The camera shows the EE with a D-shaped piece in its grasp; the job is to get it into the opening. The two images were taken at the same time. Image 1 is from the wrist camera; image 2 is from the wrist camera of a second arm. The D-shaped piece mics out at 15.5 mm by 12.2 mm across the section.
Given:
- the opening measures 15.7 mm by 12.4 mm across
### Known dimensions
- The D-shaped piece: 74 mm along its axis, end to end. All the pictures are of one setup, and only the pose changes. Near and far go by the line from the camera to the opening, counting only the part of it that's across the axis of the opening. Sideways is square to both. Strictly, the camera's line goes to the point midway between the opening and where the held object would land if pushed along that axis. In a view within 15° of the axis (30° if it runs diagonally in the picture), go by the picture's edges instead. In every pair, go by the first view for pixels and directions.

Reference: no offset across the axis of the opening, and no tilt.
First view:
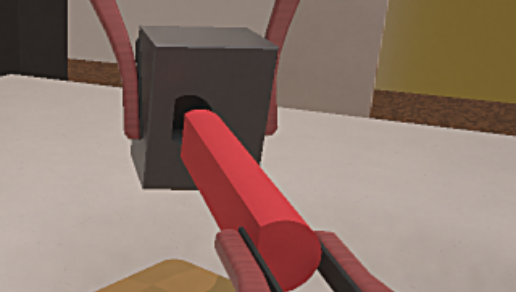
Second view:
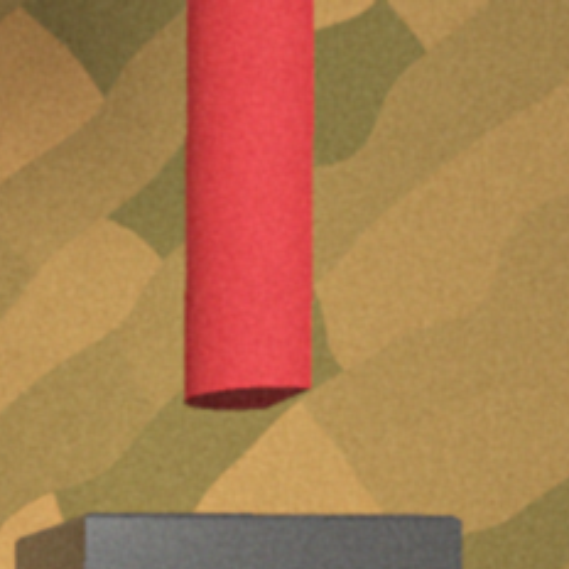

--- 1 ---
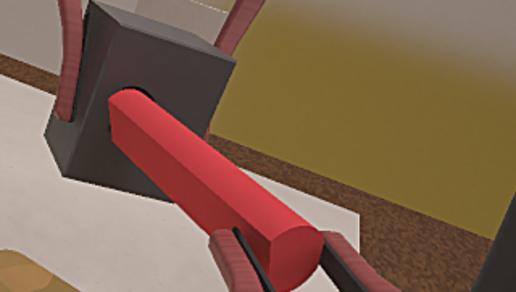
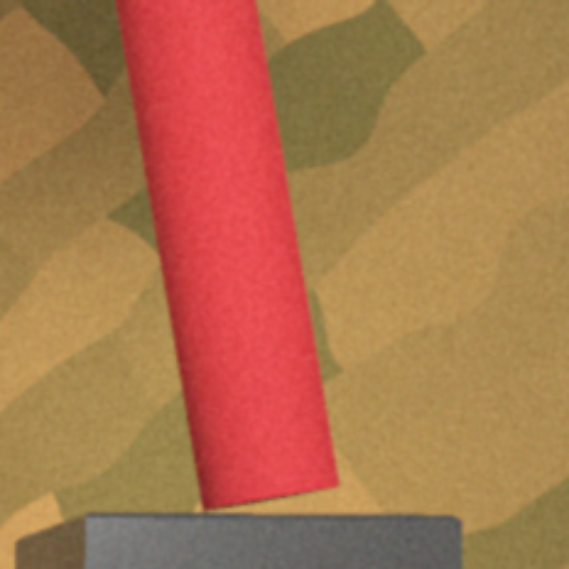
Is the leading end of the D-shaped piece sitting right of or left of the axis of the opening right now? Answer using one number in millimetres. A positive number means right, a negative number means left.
-2
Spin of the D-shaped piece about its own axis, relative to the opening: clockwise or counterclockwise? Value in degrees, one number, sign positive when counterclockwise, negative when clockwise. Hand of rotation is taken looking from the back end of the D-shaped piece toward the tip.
28.1

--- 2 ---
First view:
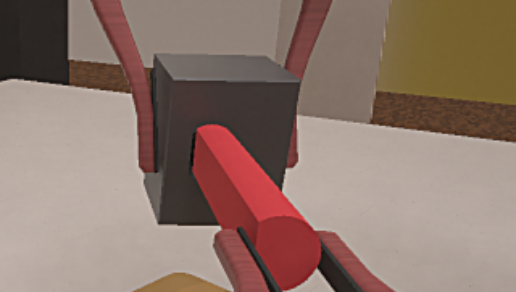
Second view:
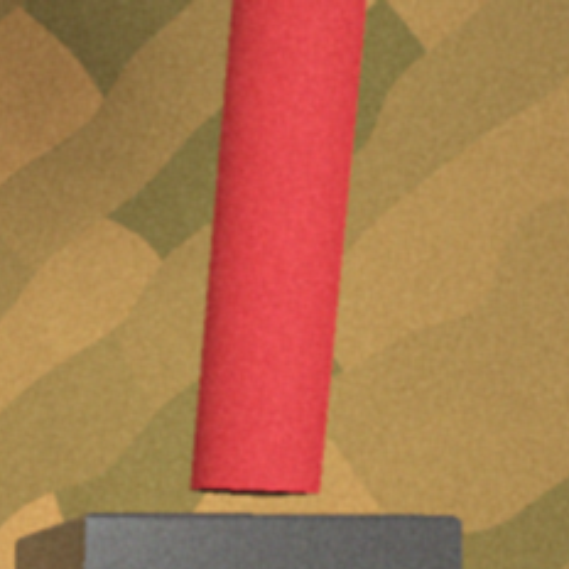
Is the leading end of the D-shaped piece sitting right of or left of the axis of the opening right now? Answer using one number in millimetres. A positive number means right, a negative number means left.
0
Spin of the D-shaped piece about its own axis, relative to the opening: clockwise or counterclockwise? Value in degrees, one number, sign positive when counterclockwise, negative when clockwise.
0.0

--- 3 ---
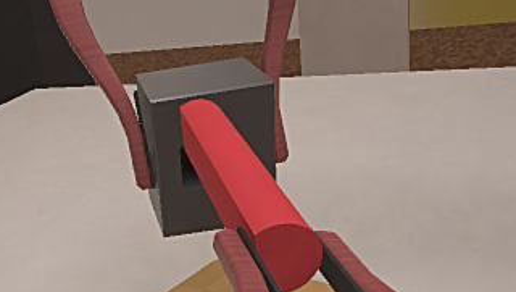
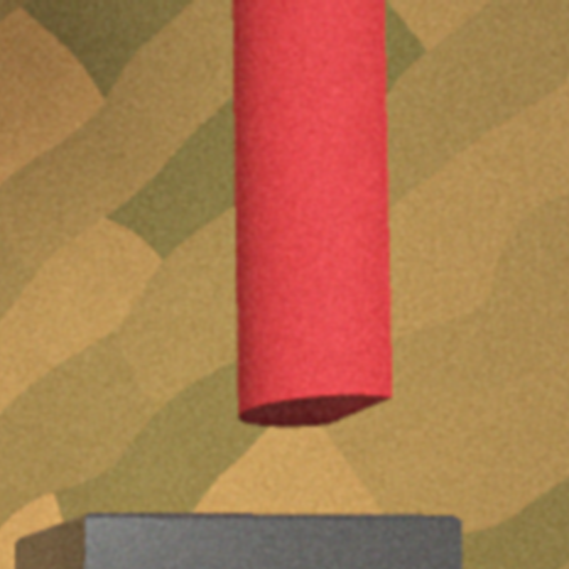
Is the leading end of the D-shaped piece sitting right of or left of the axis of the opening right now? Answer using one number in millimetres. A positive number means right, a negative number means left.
-3
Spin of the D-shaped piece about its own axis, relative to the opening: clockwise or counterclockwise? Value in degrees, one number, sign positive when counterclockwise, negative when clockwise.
2.6

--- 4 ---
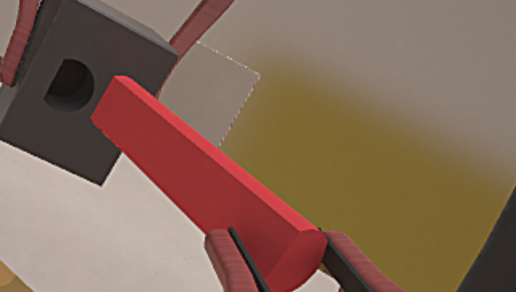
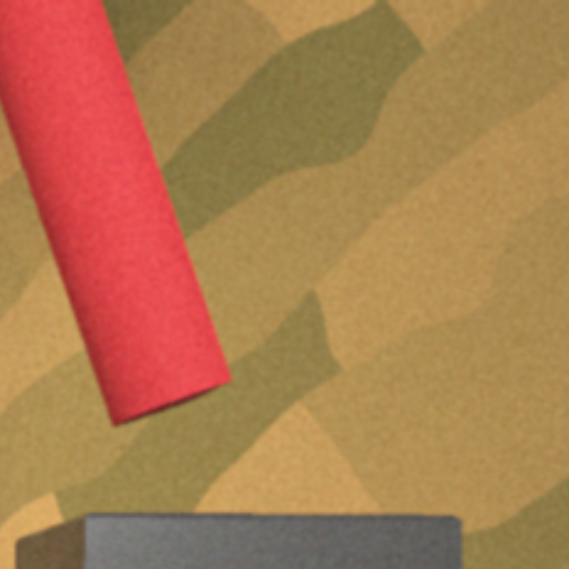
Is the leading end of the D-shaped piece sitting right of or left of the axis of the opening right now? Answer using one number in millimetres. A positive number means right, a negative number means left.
10
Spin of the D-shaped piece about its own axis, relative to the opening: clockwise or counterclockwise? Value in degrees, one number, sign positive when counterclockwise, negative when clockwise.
-1.1
